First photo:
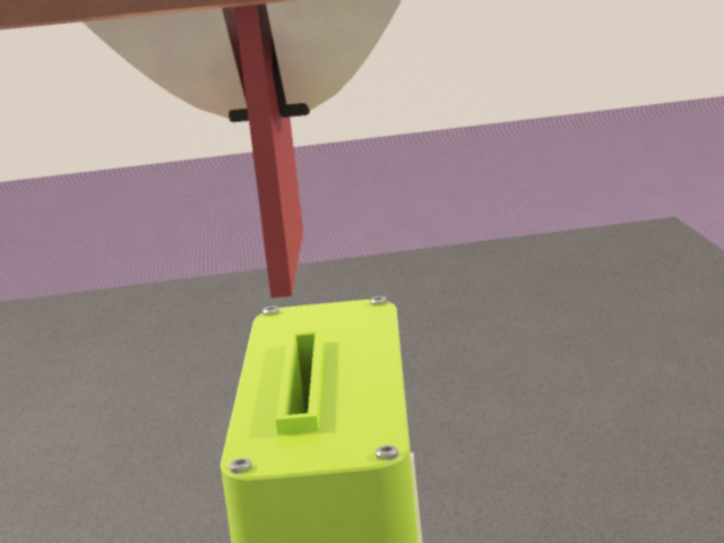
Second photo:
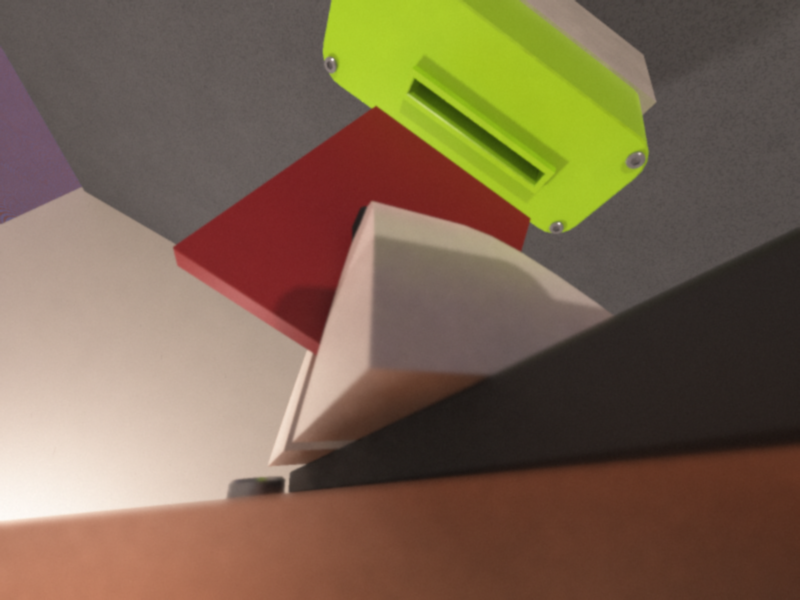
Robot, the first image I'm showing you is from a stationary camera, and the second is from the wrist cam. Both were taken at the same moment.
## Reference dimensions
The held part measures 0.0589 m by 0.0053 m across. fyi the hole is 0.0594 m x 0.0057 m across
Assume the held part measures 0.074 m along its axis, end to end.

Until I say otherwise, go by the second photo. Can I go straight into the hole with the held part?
Yes. It's lined up and straight, so slide it straight in.

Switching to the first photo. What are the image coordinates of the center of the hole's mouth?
(301, 370)

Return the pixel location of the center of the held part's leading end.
(288, 262)

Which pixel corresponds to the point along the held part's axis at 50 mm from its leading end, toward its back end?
(266, 75)

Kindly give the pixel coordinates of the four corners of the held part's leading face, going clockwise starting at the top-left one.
(285, 233), (303, 232), (292, 296), (270, 298)

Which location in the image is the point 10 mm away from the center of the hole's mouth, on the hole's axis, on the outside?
(297, 336)

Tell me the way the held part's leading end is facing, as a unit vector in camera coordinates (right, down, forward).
[0.10, 0.95, 0.29]

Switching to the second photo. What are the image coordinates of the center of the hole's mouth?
(476, 134)

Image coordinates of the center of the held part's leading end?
(451, 169)

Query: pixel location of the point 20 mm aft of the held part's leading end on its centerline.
(429, 200)

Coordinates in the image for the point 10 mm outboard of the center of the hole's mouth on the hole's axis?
(469, 144)

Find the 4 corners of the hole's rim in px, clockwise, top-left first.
(414, 78), (545, 174), (534, 185), (407, 93)

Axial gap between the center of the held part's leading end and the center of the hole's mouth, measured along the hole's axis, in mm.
31 mm

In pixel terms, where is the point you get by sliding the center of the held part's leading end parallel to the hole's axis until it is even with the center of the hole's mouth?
(476, 134)

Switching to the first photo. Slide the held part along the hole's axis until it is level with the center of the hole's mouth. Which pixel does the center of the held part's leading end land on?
(301, 370)
